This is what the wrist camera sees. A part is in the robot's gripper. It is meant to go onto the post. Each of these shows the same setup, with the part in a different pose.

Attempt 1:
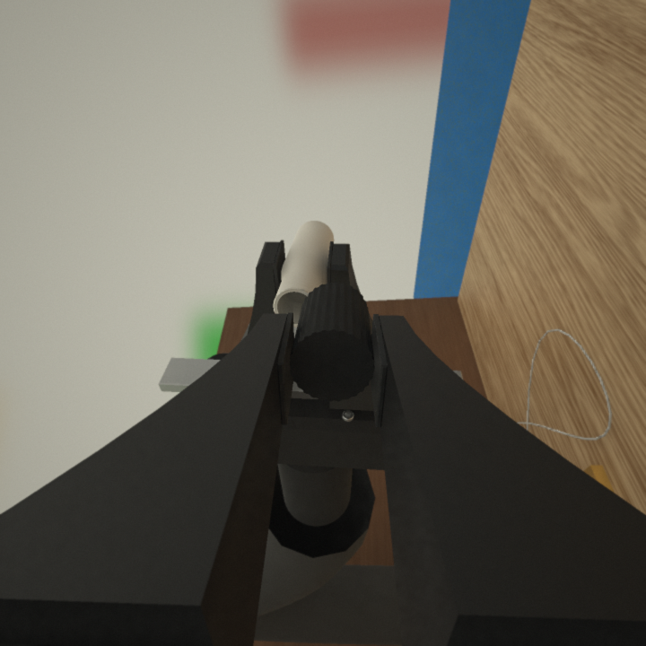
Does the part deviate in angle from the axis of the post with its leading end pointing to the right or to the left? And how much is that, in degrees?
left, 0.6 degrees

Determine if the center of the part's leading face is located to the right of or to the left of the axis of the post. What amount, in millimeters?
right, 11 mm

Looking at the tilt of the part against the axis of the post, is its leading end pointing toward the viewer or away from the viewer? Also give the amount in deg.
away, 3.5 degrees

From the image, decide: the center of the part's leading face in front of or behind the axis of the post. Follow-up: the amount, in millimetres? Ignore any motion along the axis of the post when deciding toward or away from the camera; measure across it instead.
in front, 3 mm

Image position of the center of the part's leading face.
(334, 313)

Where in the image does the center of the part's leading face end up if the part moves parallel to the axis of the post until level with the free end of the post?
(335, 307)

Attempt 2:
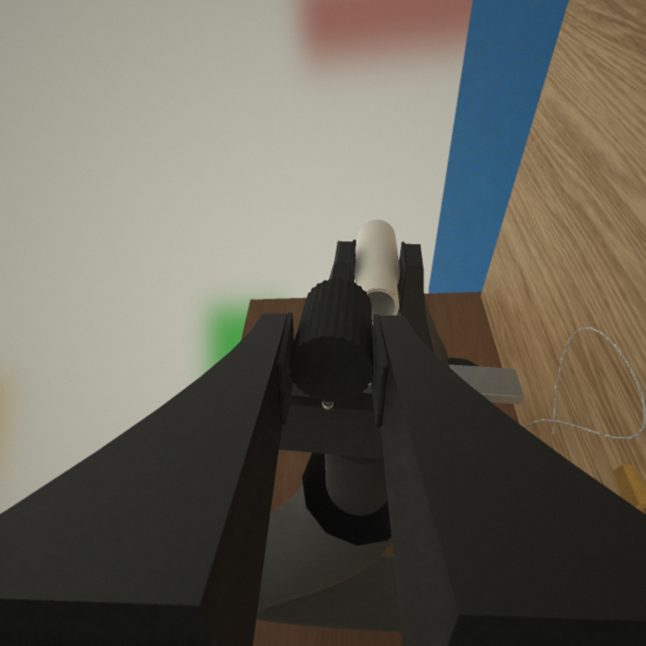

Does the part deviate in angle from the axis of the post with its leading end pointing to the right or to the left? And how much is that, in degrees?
left, 1.0 degrees

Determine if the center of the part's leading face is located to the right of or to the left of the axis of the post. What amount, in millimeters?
left, 11 mm

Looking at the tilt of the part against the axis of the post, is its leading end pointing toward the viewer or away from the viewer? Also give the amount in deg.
toward, 0.8 degrees

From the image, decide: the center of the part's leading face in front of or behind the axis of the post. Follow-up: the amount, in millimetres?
in front, 4 mm

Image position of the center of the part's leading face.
(337, 308)

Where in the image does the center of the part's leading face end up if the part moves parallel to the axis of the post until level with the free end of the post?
(340, 292)

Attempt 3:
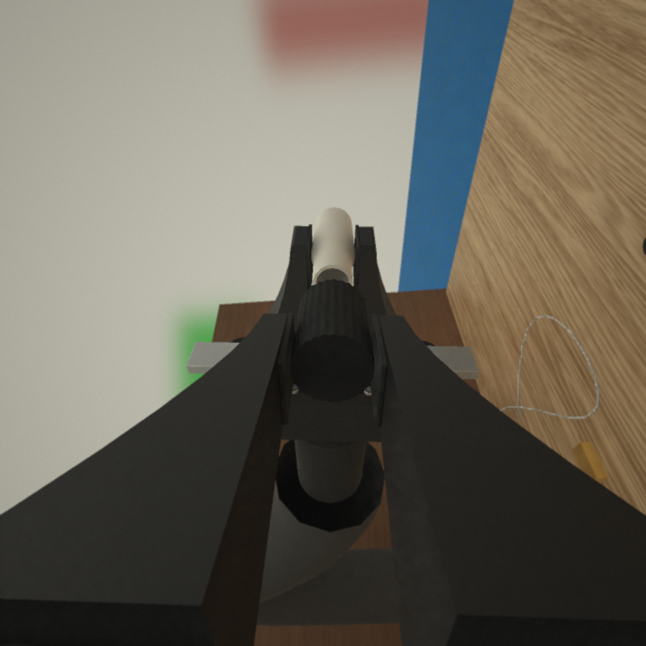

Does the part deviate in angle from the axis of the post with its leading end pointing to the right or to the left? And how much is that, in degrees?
left, 0.2 degrees

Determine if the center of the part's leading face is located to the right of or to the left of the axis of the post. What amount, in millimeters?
0 mm

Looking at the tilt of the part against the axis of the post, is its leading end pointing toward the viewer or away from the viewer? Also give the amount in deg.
0.0 degrees

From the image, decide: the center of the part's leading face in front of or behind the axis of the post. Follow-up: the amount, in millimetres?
0 mm

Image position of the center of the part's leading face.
(332, 309)

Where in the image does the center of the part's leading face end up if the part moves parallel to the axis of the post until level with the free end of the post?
(333, 284)

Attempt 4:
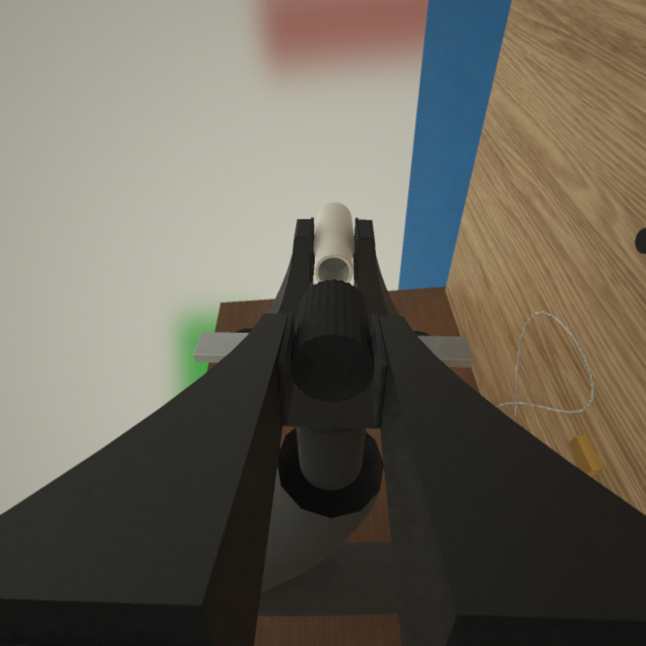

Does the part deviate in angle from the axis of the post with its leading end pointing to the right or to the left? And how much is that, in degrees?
0.0 degrees

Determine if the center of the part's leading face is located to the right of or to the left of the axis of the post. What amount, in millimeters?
0 mm

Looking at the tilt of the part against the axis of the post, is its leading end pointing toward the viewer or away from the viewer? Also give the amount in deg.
0.0 degrees

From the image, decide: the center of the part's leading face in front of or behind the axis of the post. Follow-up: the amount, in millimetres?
0 mm

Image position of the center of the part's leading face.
(333, 309)

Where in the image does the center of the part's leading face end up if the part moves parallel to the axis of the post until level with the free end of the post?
(333, 272)

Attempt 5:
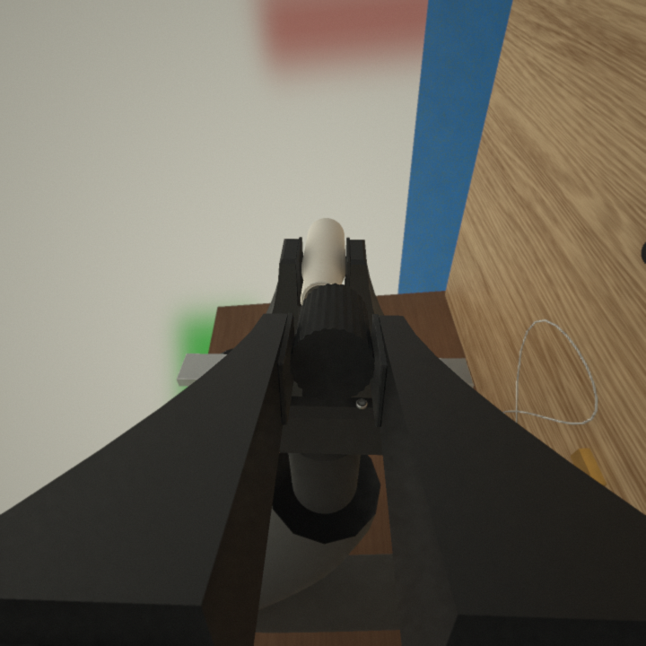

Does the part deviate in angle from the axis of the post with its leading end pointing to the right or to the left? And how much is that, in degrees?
right, 0.6 degrees

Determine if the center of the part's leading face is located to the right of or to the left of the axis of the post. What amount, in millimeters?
right, 4 mm

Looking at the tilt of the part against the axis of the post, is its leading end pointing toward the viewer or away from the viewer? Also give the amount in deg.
away, 5.2 degrees

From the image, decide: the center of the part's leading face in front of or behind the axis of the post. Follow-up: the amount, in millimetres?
in front, 2 mm

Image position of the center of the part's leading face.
(333, 314)

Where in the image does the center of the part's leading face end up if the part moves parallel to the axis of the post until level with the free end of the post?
(333, 295)

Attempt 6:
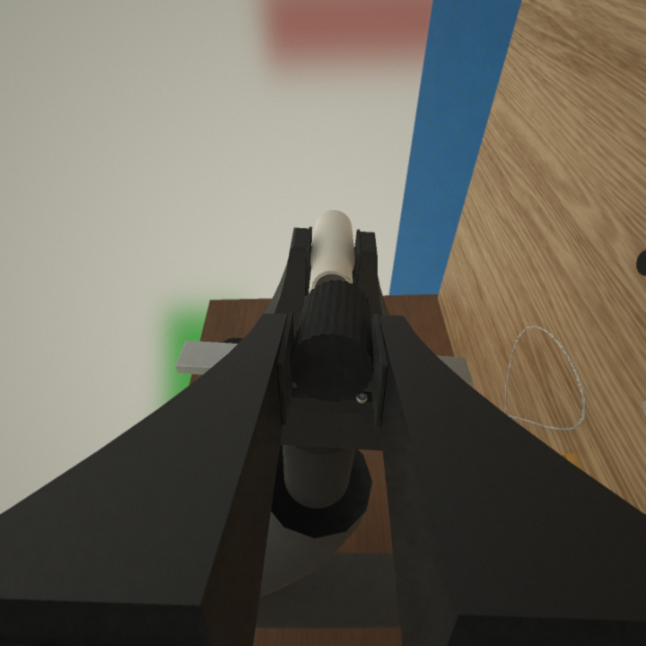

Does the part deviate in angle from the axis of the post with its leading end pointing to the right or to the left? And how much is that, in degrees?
right, 2.9 degrees

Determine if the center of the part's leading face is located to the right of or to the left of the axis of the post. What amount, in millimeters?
right, 2 mm

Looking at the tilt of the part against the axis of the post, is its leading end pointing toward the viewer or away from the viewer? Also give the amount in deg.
away, 0.5 degrees

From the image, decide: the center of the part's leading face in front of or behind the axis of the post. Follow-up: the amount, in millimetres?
0 mm

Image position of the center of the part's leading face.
(336, 310)

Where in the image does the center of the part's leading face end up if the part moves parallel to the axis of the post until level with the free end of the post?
(336, 290)

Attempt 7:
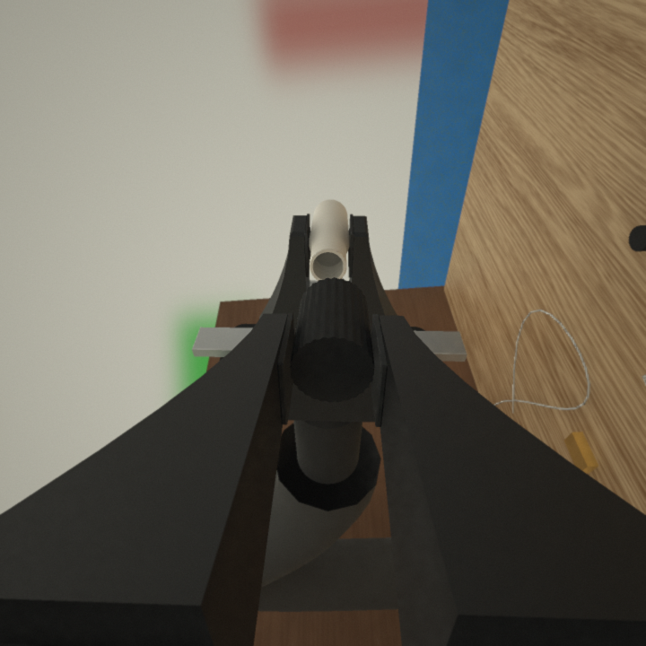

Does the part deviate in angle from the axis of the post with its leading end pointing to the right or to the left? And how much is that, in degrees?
right, 0.2 degrees

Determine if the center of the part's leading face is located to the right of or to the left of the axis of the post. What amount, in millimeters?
right, 2 mm

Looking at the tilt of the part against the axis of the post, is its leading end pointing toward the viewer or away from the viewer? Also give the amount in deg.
toward, 2.4 degrees

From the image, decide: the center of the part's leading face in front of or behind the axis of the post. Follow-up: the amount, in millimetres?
in front, 1 mm

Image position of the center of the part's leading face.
(333, 307)

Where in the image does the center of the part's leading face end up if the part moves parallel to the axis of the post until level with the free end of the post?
(334, 265)

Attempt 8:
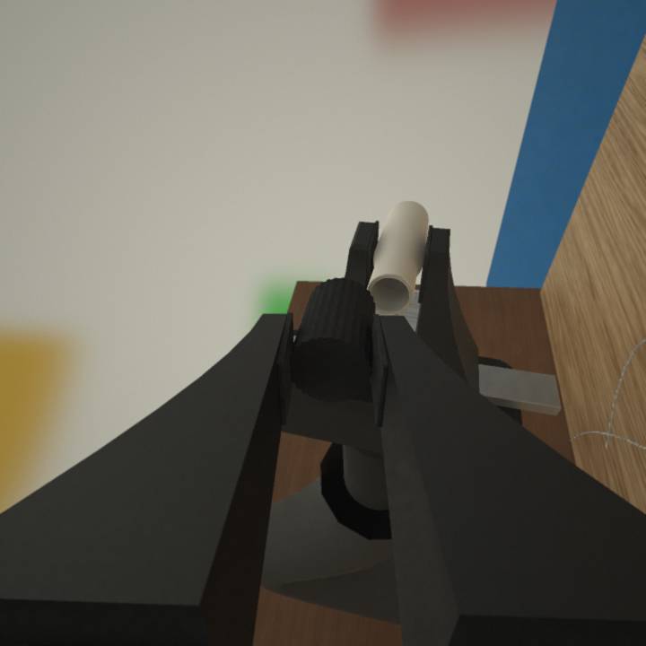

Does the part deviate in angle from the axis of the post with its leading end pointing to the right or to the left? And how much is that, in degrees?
left, 6.3 degrees

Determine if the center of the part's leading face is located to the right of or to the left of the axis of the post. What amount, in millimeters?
left, 11 mm

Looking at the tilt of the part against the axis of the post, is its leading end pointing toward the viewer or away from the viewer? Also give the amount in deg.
away, 1.6 degrees

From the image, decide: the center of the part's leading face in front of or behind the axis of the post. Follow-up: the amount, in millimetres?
behind, 6 mm

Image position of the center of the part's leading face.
(341, 307)

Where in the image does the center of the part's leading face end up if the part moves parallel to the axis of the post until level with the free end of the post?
(345, 299)
